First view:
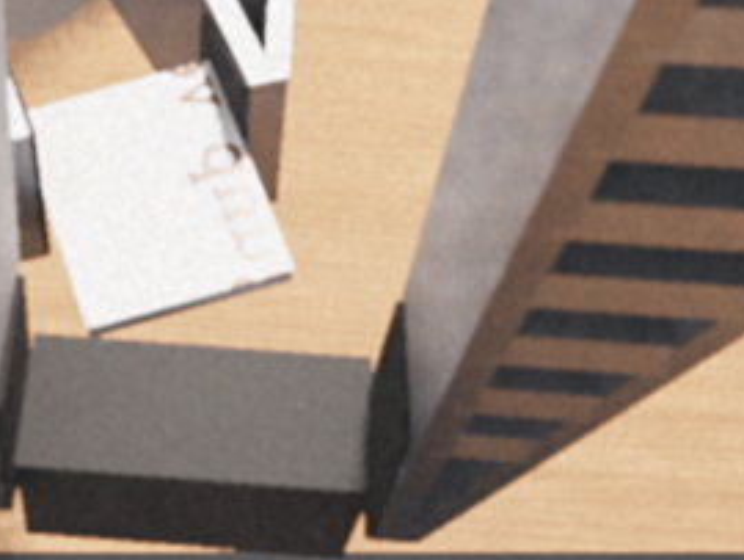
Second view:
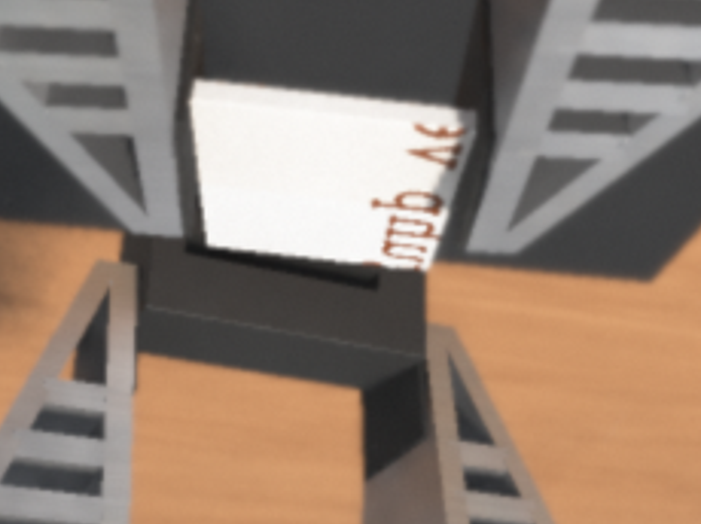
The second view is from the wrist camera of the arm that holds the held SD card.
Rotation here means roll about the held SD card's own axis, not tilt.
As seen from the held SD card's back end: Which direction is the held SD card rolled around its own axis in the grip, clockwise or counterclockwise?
clockwise

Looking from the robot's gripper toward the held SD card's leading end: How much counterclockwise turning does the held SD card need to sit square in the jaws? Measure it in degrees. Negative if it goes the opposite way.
+4

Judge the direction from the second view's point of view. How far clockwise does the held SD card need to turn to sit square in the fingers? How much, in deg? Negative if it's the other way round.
-4

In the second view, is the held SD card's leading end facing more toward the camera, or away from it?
away
